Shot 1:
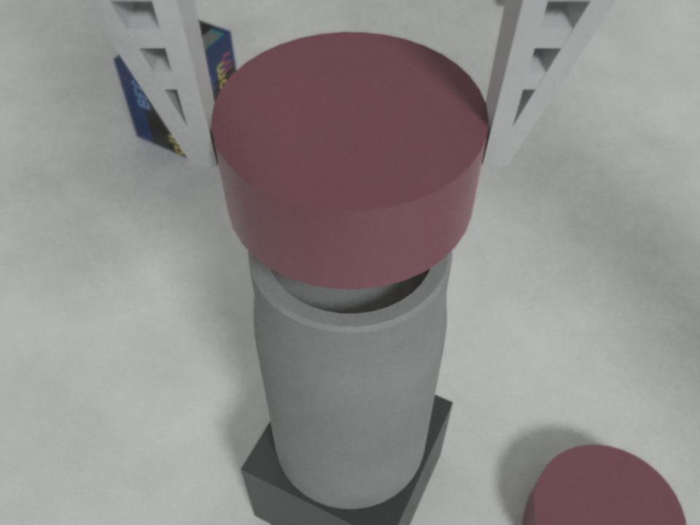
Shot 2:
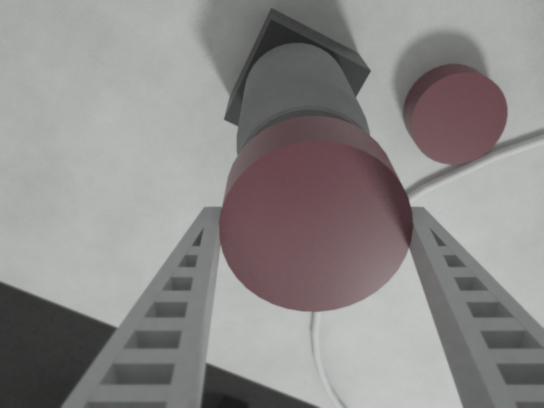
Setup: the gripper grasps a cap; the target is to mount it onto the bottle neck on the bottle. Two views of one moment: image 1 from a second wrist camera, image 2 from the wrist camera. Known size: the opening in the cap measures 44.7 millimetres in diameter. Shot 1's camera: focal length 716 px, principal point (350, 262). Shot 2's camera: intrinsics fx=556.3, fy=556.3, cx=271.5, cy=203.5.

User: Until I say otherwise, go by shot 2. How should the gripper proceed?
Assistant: It's lined up and straight, so slide it straight on.
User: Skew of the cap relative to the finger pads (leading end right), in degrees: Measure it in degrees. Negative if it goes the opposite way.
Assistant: 0
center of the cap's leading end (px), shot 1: (350, 192)
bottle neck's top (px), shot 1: (350, 244)
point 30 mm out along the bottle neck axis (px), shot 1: (350, 137)
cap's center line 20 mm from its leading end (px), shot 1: (349, 111)
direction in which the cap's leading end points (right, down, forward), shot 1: [0.00, 0.63, 0.78]
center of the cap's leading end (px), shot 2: (310, 198)
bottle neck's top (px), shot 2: (307, 176)
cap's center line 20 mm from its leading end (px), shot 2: (315, 232)
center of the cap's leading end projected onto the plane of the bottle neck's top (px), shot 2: (307, 176)
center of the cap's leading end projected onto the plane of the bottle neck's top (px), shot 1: (350, 244)
